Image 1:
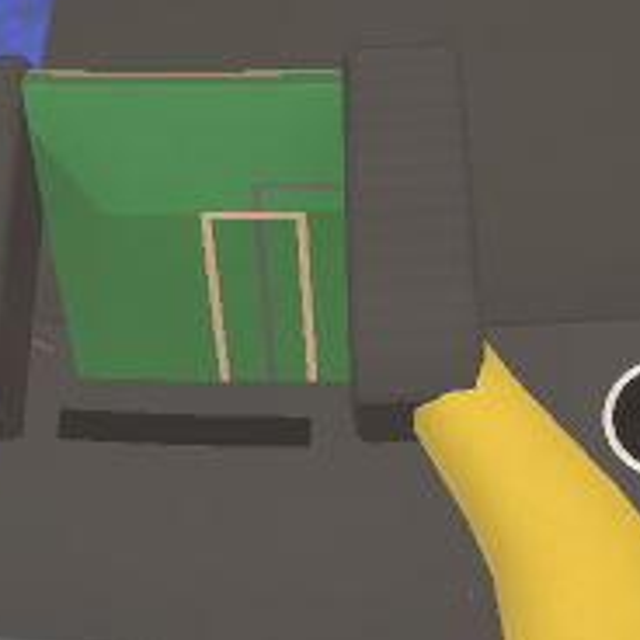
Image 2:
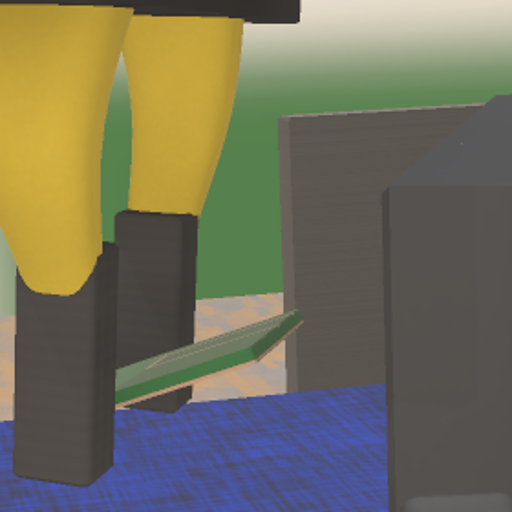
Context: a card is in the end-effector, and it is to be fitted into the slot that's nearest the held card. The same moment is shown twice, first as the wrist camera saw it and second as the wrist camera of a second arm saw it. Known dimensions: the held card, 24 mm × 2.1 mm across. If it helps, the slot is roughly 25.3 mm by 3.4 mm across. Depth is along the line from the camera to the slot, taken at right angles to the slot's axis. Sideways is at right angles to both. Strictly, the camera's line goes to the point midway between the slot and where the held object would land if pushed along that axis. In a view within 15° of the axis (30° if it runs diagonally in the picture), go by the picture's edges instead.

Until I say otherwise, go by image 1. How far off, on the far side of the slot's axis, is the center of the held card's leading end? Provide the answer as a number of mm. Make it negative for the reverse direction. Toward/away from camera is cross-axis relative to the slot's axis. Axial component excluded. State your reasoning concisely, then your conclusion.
Image 1: leading end at (215, 373), slot at (182, 429)
Image 2: leading end at (279, 333), slot at (416, 361)
Let g be the gap along the axis, d the offset away from image 1's camera, and s the offset to the right in image 1
s ≈ 4.8 mm
In image 1 it looks 3.6 mm out along the axis: 0.39 g + 0.92 d - 0.04 s = 3.6
In image 2 it looks 17.1 mm out along the axis: 0.99 g + 0.02 d - 0.13 s = 17.1
Solving: g = 18.0 mm, d = -3.5 mm
Answer: -3.5
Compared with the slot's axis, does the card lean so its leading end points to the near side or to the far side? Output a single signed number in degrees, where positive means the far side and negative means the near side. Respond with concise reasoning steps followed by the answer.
Leading end at (215, 373)
30 mm back along its center line: (182, 100)
If it were straight, that would be at (160, 206)
The difference has a component of 107.2 px to the far side
At about 11.45 px/mm, that's 107.2 / 11.45 = 9.4 mm
Its tail end leans asin(9.4 / 30) = 18° that way, so its leading end points to the near side
Answer: -18
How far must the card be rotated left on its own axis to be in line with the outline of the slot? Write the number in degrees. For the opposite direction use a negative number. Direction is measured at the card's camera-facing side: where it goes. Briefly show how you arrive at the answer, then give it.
Across its leading end, its midline runs from (80, 370) to (353, 372)
Matched to the slot, that would run from (81, 367) to (353, 375)
So it's rolled about 2° right
Answer: +2
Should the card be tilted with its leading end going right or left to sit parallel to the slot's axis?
right
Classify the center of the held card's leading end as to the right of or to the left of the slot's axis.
right
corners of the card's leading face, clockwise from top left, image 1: (82, 362), (353, 364), (353, 381), (78, 379)
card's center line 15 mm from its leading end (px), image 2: (176, 367)
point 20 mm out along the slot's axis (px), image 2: (252, 354)
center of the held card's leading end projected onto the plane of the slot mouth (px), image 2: (422, 339)
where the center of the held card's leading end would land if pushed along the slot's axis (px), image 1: (239, 442)
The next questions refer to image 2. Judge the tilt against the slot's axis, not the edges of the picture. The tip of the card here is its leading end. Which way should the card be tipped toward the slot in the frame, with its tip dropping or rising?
dropping
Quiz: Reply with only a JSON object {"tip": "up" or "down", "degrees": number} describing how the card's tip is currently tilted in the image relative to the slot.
{"tip": "up", "degrees": 19}
